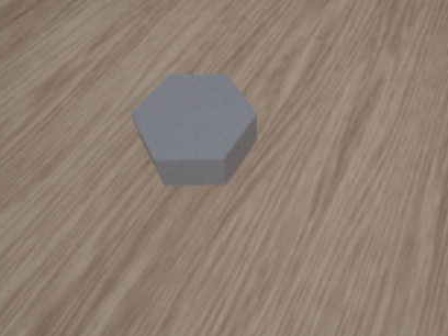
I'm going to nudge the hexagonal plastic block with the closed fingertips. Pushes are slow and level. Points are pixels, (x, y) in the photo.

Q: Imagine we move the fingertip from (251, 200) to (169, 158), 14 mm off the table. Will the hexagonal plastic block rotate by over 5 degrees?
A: Yes
